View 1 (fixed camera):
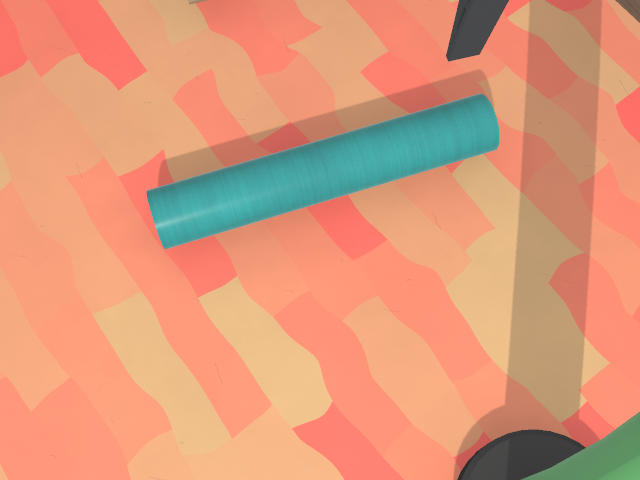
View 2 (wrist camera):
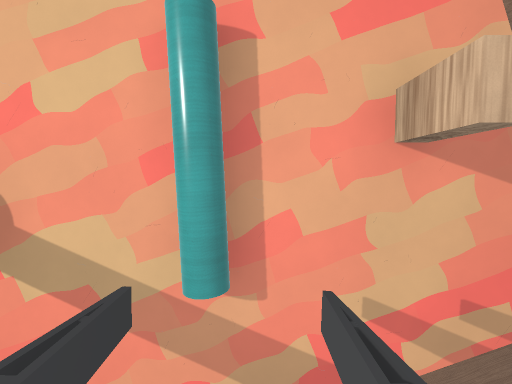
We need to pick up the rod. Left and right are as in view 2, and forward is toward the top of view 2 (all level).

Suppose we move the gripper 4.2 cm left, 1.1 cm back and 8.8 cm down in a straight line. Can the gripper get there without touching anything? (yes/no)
yes
